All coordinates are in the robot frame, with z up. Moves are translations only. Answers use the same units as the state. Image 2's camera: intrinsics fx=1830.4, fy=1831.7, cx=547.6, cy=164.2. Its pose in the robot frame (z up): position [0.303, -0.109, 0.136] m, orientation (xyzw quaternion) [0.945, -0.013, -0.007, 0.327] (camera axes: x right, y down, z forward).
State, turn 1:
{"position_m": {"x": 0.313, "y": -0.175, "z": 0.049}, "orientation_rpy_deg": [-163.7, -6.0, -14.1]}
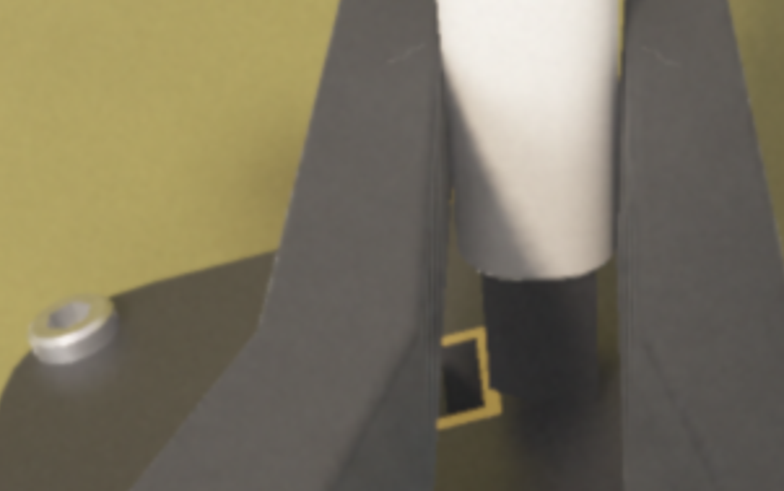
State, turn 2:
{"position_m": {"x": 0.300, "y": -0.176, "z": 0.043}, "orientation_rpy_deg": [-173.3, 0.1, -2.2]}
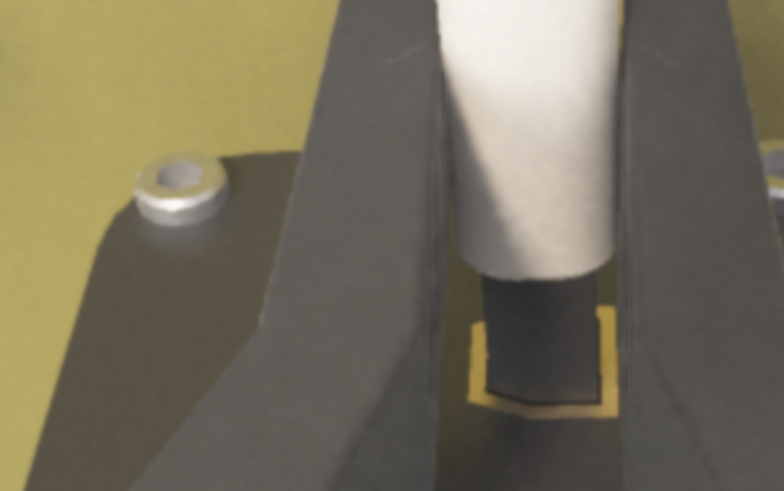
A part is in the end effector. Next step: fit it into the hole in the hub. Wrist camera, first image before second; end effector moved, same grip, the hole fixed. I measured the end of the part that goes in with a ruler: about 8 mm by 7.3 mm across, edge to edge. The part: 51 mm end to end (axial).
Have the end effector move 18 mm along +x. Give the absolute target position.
{"x": 0.318, "y": -0.176, "z": 0.043}
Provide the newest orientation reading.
[-173.3, 0.1, -2.2]
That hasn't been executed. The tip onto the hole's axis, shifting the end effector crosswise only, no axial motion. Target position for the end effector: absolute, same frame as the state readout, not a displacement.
{"x": 0.300, "y": -0.176, "z": 0.043}
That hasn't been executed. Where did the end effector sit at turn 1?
{"x": 0.313, "y": -0.175, "z": 0.049}
